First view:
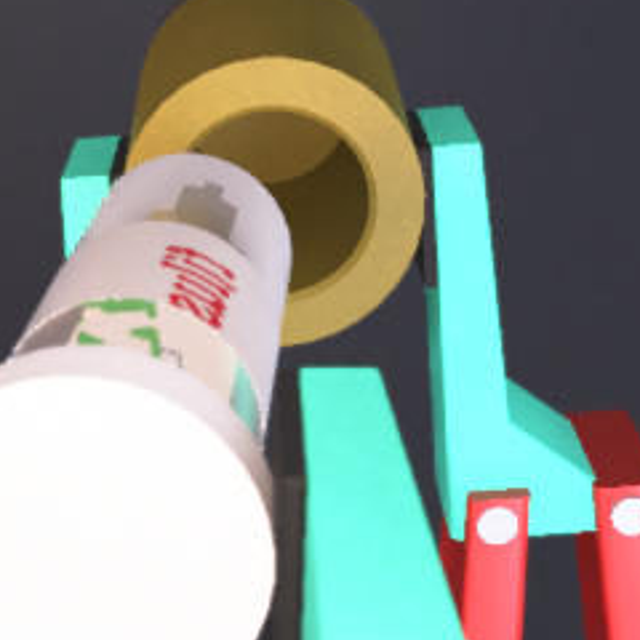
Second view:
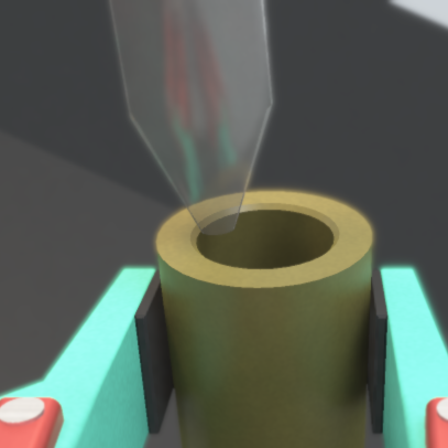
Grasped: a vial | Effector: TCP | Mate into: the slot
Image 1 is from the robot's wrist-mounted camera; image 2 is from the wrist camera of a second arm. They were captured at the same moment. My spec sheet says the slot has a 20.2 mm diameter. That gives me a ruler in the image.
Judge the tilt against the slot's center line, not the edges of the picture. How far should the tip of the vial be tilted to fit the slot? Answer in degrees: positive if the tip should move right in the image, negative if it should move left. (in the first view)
-4°
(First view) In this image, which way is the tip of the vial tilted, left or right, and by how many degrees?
Right, 4 degrees
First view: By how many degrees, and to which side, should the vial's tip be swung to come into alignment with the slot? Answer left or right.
4 degrees, left
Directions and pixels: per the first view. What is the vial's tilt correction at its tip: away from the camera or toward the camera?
The tip needs 5° toward the camera.
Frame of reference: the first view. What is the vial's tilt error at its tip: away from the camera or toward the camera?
The tip is off by 5° away from the camera.
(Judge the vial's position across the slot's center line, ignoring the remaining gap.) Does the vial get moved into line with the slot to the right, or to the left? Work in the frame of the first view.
right
